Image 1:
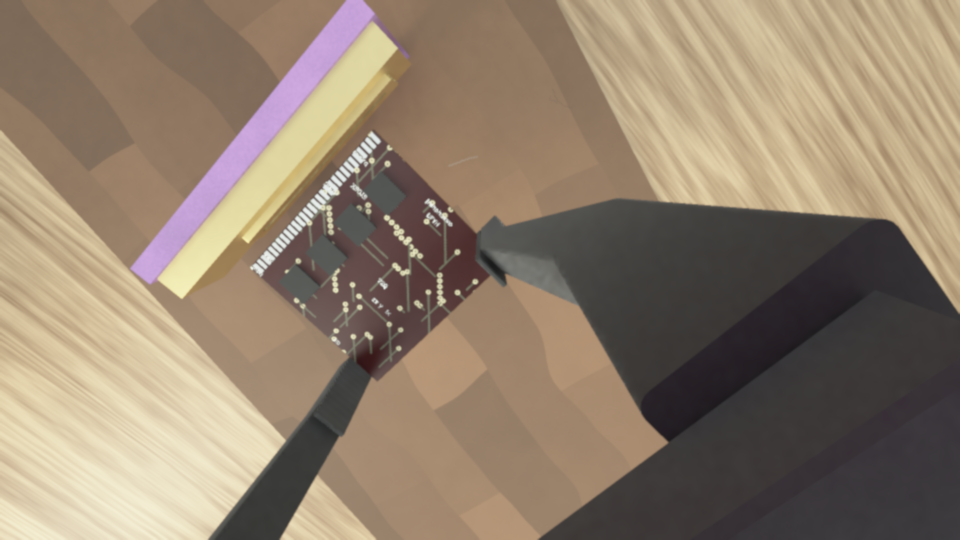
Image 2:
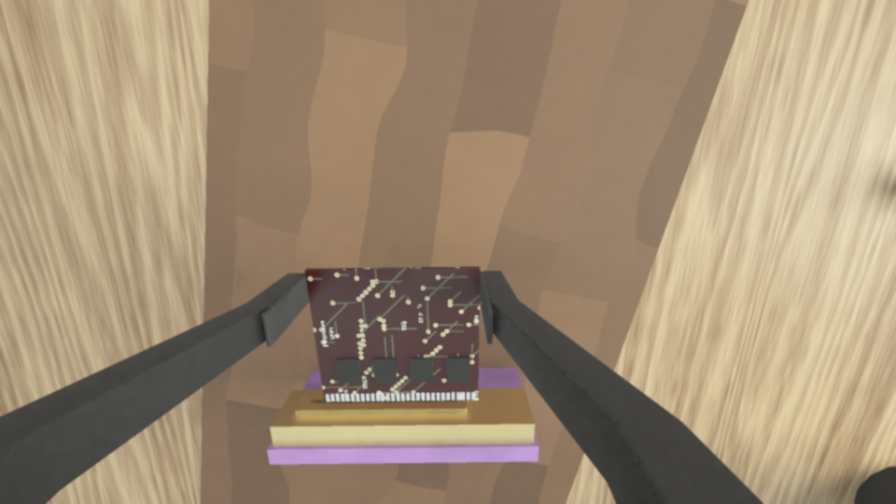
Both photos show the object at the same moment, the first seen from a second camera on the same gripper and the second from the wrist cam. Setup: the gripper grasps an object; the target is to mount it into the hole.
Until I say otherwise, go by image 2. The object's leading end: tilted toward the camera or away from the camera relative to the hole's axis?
Away
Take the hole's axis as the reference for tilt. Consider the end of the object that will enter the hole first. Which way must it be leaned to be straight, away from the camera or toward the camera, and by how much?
Toward the camera, 3°
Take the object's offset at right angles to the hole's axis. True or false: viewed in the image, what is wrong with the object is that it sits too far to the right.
True
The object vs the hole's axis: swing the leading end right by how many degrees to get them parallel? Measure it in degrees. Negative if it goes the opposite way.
-1
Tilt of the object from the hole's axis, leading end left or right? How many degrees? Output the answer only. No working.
1 degree right
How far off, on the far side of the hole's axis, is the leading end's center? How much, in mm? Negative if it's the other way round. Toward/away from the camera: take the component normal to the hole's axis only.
-10
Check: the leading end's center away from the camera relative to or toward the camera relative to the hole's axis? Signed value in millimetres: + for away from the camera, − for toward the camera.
-10
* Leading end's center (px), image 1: (309, 201)
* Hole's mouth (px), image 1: (322, 165)
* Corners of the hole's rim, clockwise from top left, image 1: (384, 92), (385, 93), (266, 229), (262, 231)
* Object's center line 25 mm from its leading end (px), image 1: (368, 257)
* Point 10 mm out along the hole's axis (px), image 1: (345, 187)
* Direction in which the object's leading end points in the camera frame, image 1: [-0.70, -0.70, -0.16]
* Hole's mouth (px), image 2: (382, 400)
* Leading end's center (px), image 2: (401, 400)
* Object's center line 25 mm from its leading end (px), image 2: (397, 346)
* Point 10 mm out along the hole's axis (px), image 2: (381, 380)
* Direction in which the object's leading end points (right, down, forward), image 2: [0.01, 0.93, 0.36]
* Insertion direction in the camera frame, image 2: [0.01, 0.95, 0.30]
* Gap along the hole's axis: 6 mm
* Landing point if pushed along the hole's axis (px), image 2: (402, 412)
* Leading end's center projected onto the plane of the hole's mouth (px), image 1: (294, 187)
